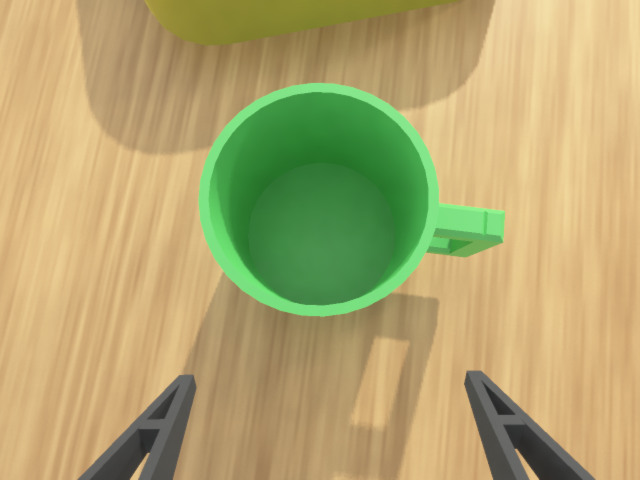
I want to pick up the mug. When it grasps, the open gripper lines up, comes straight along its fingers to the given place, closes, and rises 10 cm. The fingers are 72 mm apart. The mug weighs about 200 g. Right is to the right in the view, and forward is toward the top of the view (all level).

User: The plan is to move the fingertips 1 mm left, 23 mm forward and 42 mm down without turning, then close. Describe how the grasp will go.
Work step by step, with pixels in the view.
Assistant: Open fingertips: (231, 298) and (424, 294)
Their height above the table: 58 mm
Way in: clear.
The fingers overlap it by 13 mm from their tips.
They meet a corner or a slope.
That's too steep for friction to hold.
Answer: It slips out as the fingers close.

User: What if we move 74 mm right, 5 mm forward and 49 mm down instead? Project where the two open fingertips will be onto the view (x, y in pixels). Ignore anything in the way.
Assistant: (429, 346) and (621, 343)

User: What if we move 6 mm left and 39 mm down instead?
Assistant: (211, 363) and (413, 360)

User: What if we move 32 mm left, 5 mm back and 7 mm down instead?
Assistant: (89, 396) and (343, 393)

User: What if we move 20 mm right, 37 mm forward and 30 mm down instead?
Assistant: (281, 258) and (488, 254)

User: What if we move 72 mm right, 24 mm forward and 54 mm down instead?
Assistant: (420, 298) and (602, 294)

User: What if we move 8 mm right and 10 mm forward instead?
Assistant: (224, 344) and (491, 339)

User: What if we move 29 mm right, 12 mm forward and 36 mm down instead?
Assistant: (308, 329) and (513, 326)
